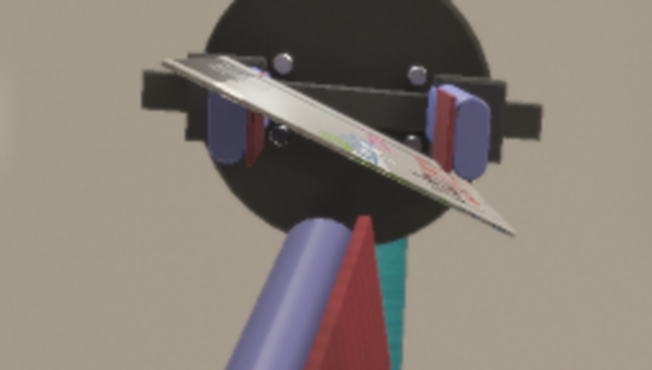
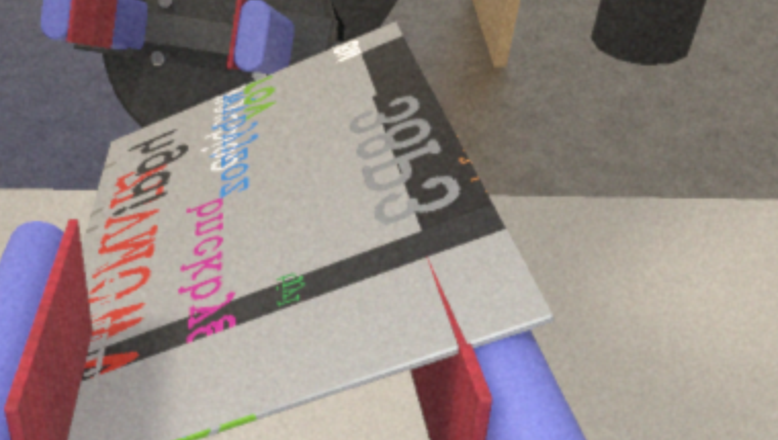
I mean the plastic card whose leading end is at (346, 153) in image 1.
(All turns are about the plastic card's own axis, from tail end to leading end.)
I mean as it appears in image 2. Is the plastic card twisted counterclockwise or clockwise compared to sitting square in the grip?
counterclockwise

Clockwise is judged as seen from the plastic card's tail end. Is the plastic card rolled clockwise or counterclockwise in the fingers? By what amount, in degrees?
22° counterclockwise
